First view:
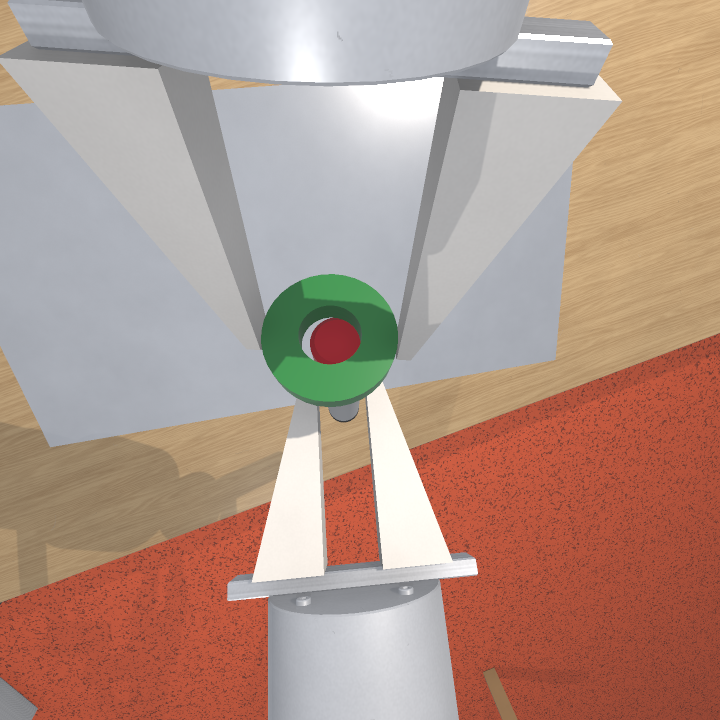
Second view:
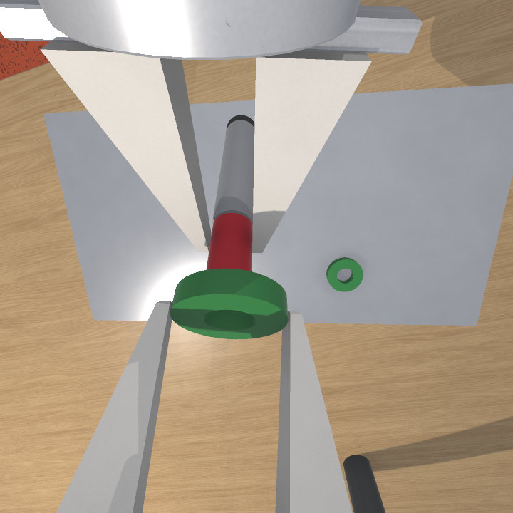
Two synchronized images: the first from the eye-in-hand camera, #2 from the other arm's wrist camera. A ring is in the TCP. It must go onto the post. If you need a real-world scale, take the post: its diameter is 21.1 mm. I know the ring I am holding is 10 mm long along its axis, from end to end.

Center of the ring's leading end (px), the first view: (331, 344)
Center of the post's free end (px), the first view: (337, 340)
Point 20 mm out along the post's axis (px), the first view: (335, 318)
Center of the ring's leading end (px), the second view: (231, 297)
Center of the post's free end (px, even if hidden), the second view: (226, 298)
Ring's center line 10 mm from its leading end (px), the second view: (229, 320)
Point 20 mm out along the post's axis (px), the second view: (222, 345)
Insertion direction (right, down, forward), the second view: [0.01, -0.81, 0.58]
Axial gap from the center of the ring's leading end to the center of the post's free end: 0 mm
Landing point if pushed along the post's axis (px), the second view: (231, 296)
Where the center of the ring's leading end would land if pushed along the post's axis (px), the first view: (331, 344)

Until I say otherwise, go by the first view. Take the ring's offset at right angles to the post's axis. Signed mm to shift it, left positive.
-2 mm

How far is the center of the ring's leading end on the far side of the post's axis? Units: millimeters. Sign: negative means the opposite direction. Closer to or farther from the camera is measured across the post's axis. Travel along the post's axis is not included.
-1

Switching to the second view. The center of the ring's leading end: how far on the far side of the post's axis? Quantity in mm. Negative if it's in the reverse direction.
-2
